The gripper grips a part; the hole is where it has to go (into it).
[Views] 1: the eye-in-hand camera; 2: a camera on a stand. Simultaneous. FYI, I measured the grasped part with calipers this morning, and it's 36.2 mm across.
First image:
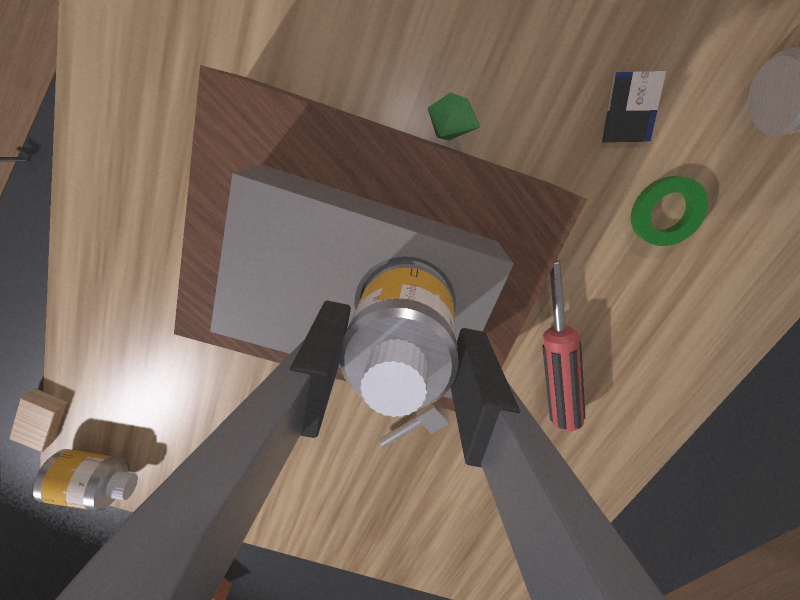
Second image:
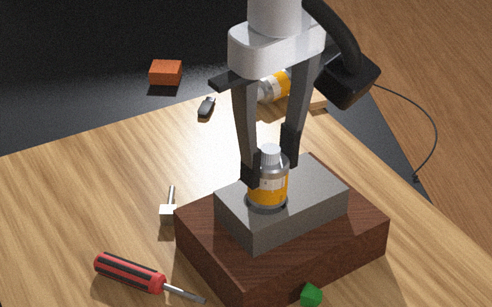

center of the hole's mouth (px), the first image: [405, 305]
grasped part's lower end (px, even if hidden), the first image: [407, 305]
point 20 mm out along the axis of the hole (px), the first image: [404, 328]
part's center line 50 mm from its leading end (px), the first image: [395, 376]
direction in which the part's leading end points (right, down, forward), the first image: [0.09, -0.39, 0.92]
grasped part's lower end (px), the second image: [266, 198]
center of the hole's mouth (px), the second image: [265, 199]
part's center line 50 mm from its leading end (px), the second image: [270, 154]
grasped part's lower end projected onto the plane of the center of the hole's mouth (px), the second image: [266, 201]
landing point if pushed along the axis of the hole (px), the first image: [407, 302]
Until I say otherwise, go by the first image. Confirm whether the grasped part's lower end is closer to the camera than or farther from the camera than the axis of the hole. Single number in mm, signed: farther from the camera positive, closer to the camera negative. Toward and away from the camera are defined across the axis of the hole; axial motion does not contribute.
-1
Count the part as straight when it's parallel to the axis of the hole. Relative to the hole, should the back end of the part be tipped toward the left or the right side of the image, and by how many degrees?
Toward the right side, 3.8 degrees
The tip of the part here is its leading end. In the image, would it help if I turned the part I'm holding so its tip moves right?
No
